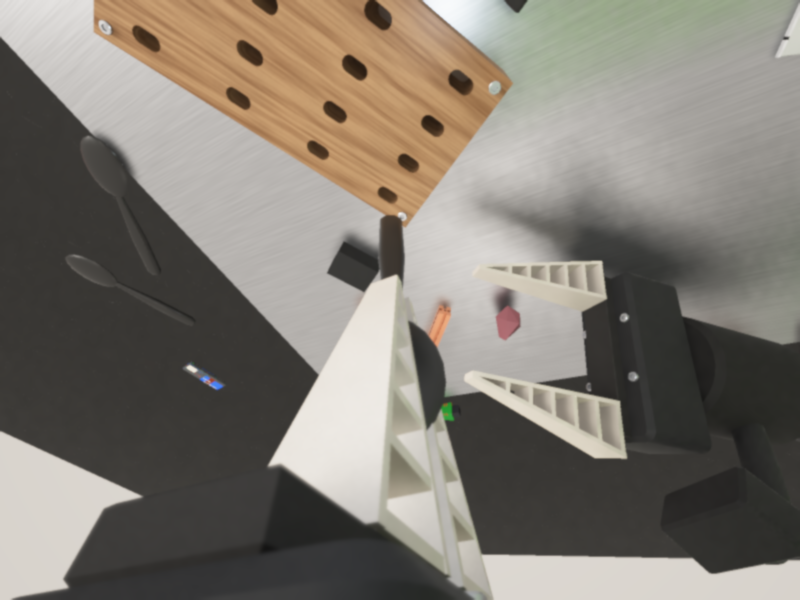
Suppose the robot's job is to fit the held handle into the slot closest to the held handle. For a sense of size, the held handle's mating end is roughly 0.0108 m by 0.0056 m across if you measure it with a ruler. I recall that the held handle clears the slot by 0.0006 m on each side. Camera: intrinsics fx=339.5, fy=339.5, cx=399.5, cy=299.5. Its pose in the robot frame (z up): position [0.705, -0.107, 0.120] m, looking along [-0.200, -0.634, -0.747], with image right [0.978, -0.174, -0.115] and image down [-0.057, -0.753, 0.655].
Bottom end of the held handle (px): (390, 218)
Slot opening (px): (387, 195)
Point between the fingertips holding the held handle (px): (392, 294)
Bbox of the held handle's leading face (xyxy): [384, 214, 397, 221]
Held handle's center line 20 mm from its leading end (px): (391, 239)
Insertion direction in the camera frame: [0.11, -0.66, 0.75]
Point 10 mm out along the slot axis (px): (384, 203)
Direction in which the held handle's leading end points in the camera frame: [-0.03, -0.64, 0.77]
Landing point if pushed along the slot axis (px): (398, 193)
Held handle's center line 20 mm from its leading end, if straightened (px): (384, 240)
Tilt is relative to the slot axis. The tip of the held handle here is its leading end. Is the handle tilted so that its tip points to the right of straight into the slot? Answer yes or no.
no
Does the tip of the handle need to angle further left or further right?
Further right
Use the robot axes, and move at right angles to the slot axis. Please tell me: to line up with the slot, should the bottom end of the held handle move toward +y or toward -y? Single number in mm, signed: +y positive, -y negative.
-0.5
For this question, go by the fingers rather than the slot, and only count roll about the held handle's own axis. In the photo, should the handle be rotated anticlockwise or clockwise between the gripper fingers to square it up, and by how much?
It should be rotated 25.0° anticlockwise between the fingers.
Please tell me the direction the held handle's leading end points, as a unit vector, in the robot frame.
[-0.15, -0.01, -0.99]
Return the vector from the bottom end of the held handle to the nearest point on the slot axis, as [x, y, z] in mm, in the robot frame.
[-5.9, -0.5, 0.0]
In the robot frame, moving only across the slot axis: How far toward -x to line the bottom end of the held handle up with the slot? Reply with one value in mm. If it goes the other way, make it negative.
5.9
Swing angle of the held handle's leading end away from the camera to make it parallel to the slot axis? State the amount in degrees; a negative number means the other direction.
-4.2
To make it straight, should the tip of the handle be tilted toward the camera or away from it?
The tip should be tilted 4.2° toward the camera.
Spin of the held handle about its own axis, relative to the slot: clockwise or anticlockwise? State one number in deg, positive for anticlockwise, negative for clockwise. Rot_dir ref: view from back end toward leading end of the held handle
29.6
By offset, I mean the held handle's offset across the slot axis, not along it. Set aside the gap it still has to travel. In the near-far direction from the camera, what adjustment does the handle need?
Move it farther from the camera.
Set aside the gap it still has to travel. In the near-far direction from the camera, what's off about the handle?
It's too near the camera.
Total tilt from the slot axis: 8.5 degrees
